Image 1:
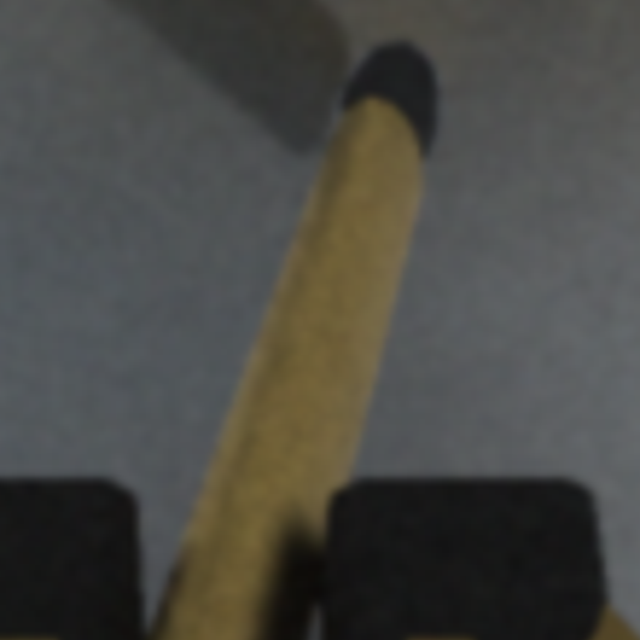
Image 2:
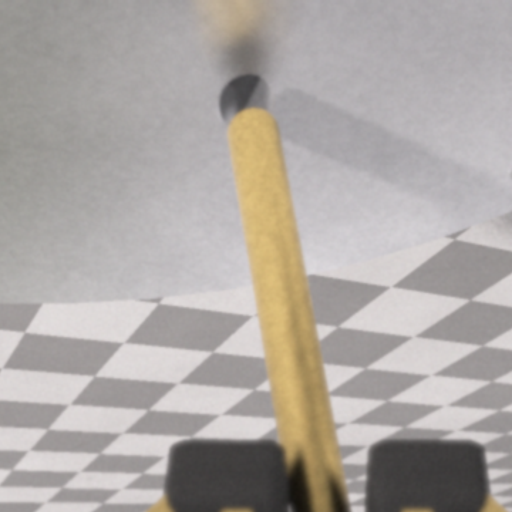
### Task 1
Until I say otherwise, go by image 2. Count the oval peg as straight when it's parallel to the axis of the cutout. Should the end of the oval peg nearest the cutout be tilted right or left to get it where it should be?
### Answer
right
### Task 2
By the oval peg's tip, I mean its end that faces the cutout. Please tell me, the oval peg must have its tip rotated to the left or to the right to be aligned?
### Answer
To the right.
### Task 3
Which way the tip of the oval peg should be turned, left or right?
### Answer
It should be turned to the right.
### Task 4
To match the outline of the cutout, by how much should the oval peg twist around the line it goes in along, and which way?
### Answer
Clockwise, 9°.
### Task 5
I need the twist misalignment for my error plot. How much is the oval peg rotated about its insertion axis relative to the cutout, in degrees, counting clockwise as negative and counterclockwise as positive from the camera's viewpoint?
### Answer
9°
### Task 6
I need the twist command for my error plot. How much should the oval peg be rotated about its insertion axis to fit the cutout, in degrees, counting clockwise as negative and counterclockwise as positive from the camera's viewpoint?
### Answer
-9°
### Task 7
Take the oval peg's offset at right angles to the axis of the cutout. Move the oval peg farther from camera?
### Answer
Yes
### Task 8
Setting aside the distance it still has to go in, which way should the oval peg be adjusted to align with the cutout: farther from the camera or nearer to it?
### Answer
Farther
